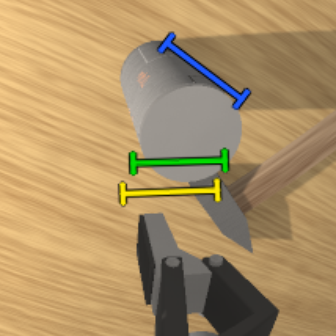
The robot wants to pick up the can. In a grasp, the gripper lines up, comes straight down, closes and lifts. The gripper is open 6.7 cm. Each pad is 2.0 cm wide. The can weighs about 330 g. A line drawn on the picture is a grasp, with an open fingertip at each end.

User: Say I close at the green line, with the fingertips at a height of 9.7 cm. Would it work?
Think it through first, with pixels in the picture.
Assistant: Open fingertips: [133, 163] and [224, 160]
Way in: clear.
The fingers overlap it by 2.5 cm from their tips.
They meet a corner or a slope.
That's too steep for friction to hold.
Answer: No.
